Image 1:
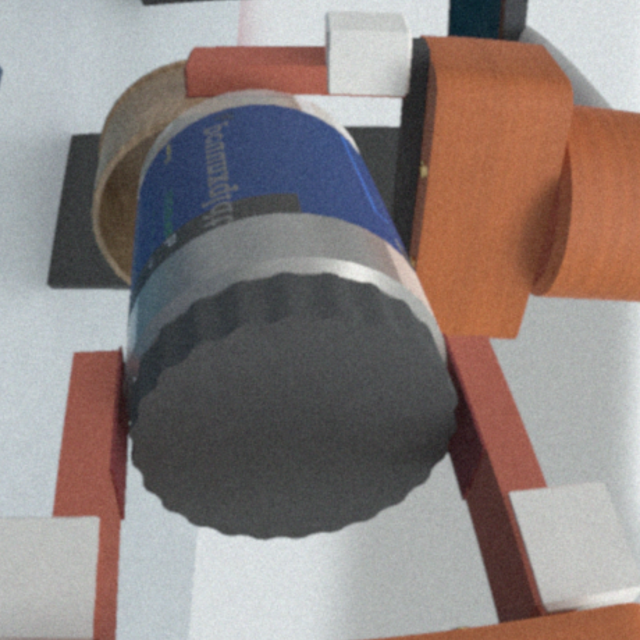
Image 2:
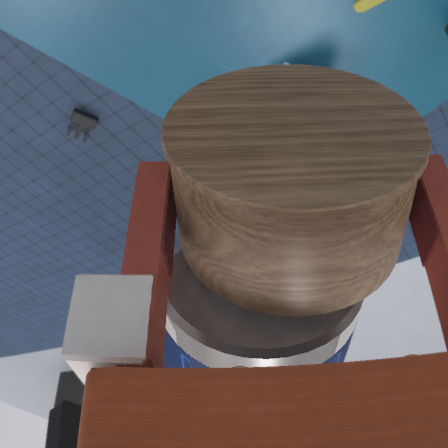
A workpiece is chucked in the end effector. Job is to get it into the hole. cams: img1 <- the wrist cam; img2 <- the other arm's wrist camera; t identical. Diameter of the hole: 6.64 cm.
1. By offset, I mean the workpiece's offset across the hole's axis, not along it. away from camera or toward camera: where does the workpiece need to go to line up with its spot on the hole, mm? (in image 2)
away from camera, 14 mm

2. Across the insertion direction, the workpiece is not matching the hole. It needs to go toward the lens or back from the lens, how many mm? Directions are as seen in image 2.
Back from the lens, 14 mm.

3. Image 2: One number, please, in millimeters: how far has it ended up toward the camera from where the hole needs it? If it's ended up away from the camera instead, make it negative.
+14 mm

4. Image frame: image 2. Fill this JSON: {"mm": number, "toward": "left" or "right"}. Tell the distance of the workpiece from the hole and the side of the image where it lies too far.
{"mm": 9, "toward": "left"}

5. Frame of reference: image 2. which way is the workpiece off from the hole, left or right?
left

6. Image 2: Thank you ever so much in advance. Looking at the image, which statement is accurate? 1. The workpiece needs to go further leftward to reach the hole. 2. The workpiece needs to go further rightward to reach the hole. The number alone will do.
2

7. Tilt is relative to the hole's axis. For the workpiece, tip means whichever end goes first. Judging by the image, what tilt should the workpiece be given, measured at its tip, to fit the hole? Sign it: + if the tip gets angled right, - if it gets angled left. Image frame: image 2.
-3°

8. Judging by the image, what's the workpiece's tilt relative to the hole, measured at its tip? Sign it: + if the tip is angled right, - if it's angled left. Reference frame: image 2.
3°
